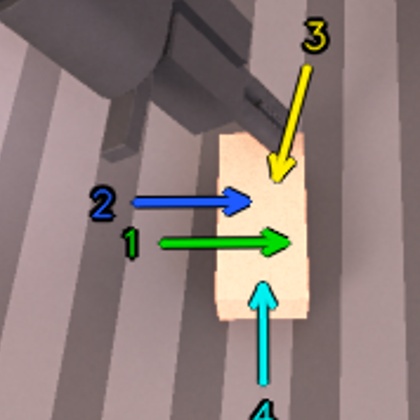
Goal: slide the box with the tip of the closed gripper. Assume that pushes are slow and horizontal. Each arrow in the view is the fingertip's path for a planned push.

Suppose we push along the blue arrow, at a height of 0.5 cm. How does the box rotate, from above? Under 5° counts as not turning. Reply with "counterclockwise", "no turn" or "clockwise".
clockwise

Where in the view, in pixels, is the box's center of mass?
(262, 224)

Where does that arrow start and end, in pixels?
From (136, 202) to (246, 201)
